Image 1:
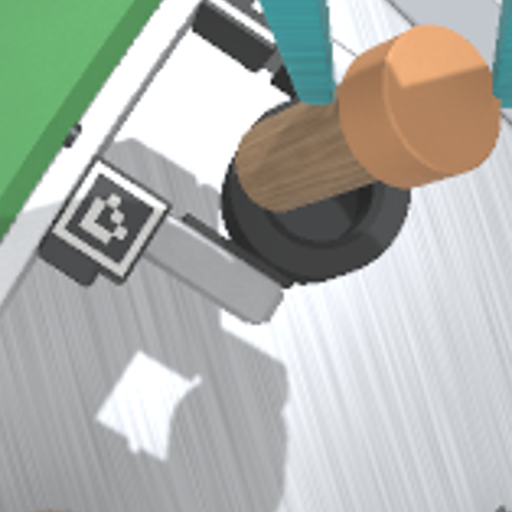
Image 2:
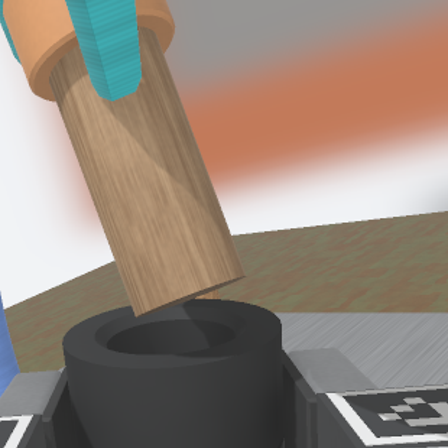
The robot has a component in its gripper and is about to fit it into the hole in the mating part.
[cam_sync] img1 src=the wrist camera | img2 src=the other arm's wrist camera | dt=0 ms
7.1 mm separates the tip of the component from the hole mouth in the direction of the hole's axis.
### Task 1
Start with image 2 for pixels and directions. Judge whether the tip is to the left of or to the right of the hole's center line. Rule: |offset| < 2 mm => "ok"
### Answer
right

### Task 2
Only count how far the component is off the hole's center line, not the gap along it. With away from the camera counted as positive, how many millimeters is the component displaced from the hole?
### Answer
-9 mm

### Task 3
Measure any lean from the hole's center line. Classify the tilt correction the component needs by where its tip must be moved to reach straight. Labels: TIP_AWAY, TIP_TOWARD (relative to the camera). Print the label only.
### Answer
TIP_AWAY

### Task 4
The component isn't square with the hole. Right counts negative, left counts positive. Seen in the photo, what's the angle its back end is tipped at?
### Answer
16°

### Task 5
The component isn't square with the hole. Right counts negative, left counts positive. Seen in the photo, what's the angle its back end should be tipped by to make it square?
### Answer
-16°

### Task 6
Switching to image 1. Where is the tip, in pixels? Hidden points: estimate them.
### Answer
(275, 165)

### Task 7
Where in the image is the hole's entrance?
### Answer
(321, 184)

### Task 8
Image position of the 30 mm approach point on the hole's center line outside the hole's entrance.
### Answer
(355, 155)

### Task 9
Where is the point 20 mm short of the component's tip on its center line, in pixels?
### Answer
(340, 139)

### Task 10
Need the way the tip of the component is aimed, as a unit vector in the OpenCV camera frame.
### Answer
[-0.63, 0.12, 0.77]

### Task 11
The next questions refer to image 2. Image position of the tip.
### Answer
(190, 297)

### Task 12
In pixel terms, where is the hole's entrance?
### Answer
(169, 328)

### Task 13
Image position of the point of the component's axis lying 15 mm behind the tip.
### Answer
(152, 195)

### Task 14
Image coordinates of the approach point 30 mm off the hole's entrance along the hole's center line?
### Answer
(152, 125)

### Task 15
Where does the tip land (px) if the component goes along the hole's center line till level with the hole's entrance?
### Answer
(193, 345)

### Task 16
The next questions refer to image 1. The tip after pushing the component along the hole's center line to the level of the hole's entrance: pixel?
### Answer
(270, 172)
